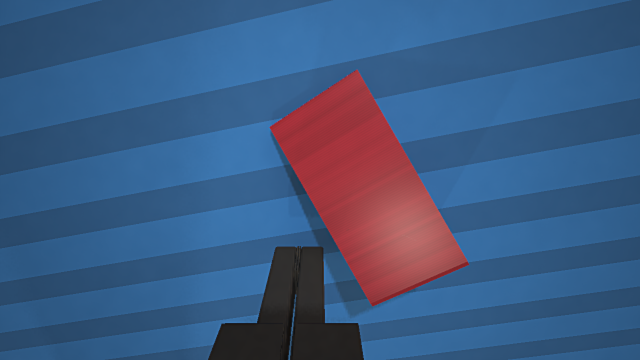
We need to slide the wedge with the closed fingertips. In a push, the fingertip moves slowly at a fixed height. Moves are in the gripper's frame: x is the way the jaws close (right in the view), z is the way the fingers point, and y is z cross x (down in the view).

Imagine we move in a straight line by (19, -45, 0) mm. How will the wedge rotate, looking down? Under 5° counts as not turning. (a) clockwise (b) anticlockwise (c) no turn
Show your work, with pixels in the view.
The push goes from (299, 257) to (341, 171).
In the view, it goes mostly up.
The center of mass is at (375, 206).
The push's line passes left of the center of mass.
Pushing up, left of the center of mass, turns it clockwise.
Answer: a
